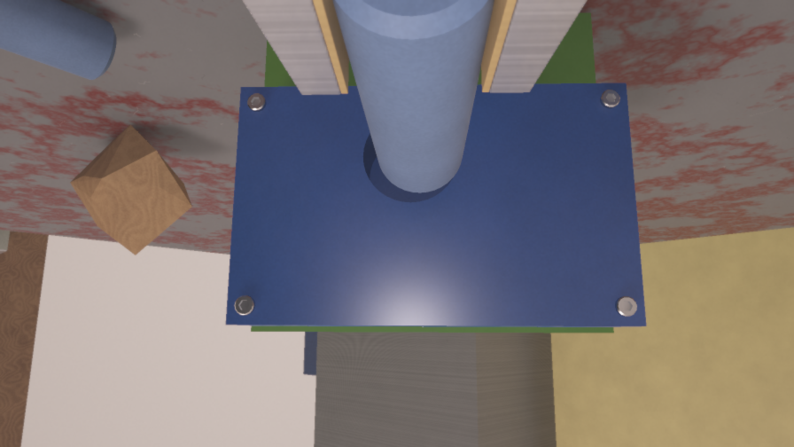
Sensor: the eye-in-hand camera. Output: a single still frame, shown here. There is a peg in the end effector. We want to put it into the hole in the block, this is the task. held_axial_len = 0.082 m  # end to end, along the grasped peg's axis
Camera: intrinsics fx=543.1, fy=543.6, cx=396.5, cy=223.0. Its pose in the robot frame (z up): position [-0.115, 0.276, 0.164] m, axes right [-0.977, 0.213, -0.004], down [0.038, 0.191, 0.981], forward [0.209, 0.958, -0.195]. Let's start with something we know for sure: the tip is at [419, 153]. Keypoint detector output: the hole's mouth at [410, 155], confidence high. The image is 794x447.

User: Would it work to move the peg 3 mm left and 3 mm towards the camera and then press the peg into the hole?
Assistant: Not yet. That move goes the wrong way. Move the peg 3 mm left and 3 mm away from the camera. Then push it straight in.
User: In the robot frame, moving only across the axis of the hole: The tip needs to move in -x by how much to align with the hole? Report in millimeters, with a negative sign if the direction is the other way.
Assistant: -3
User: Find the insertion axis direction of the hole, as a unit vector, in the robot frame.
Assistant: [0.18, 0.98, 0.00]
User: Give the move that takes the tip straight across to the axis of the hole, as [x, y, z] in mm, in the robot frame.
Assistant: [2.6, -0.5, -3.2]
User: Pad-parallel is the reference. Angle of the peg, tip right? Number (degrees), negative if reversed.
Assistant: 1
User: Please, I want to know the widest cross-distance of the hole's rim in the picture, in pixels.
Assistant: 95 px
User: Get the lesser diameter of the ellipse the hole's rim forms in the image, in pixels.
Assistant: 91 px
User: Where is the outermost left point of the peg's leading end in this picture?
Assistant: [385, 154]
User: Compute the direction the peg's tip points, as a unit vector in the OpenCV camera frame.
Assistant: [0.05, 0.19, 0.98]
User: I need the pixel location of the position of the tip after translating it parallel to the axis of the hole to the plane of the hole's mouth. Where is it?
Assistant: [419, 166]
